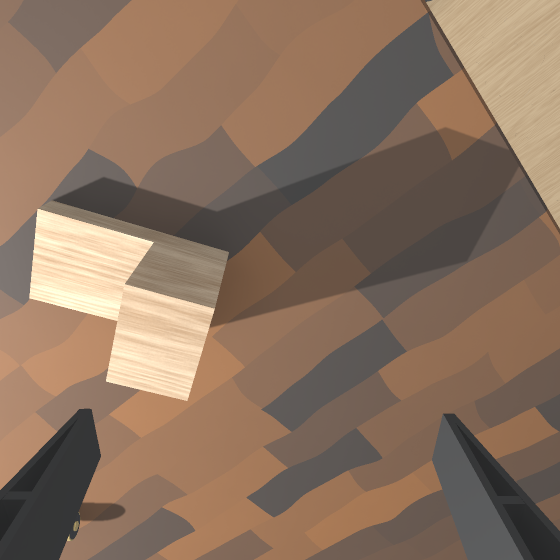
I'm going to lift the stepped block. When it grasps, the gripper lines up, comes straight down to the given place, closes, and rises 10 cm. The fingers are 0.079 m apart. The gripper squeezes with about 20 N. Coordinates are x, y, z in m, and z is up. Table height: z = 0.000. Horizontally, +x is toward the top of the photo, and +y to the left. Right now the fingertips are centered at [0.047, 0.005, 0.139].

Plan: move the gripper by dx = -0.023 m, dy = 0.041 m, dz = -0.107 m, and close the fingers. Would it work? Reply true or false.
true

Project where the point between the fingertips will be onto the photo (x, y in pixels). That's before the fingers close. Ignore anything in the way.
[184, 303]

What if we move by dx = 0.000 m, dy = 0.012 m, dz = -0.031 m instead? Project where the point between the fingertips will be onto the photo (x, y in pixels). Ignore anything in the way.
[228, 356]

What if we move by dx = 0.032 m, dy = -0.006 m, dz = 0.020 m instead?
[304, 378]

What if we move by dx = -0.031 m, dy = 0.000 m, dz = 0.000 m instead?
[269, 524]

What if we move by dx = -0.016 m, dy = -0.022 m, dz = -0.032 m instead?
[341, 395]

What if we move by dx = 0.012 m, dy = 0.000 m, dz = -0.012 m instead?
[268, 364]

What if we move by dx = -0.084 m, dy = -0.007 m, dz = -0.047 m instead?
[289, 503]
